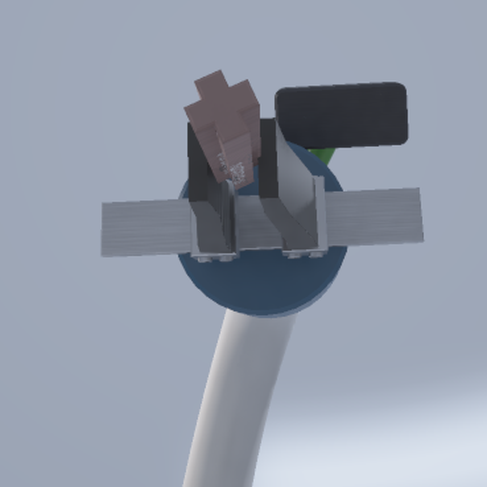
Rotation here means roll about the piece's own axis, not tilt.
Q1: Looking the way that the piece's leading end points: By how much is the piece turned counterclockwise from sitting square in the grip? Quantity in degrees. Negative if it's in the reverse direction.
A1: -22
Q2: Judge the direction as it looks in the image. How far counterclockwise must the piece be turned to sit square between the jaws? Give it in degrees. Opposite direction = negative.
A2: -22
